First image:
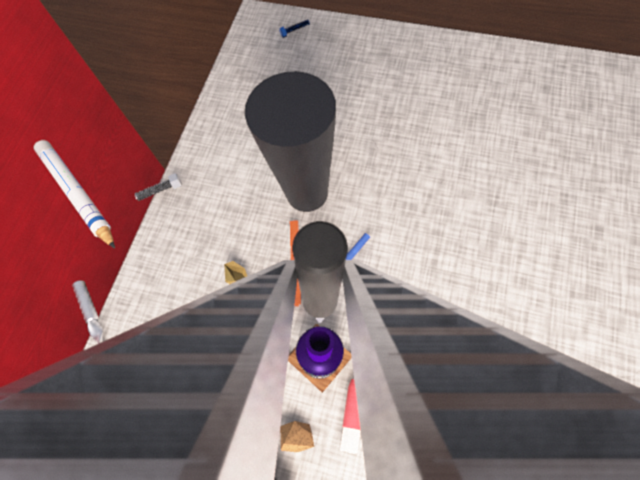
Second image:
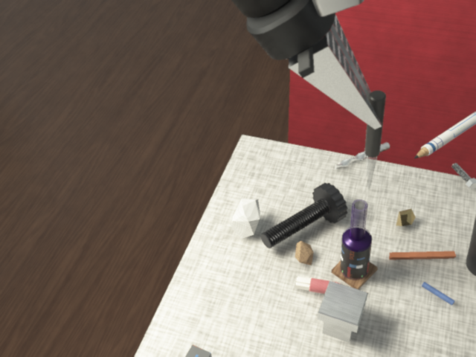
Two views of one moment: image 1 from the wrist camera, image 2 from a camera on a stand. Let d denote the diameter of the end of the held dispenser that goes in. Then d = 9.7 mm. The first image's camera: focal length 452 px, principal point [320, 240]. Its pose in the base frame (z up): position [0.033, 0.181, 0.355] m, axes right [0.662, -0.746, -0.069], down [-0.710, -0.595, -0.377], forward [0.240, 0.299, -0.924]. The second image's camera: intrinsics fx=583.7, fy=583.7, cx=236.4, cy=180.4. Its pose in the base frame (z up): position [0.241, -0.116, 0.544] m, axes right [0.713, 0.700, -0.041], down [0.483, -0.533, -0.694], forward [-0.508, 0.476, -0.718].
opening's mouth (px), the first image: [319, 341]
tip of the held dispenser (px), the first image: [320, 320]
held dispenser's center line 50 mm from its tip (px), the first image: [320, 300]
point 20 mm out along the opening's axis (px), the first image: [319, 336]
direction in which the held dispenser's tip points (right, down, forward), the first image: [0.00, 0.32, 0.95]
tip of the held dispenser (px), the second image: [368, 188]
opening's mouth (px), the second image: [359, 205]
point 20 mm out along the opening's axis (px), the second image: [361, 192]
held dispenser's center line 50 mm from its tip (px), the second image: [372, 151]
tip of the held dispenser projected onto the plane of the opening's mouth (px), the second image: [366, 205]
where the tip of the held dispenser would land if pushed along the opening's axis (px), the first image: [320, 328]
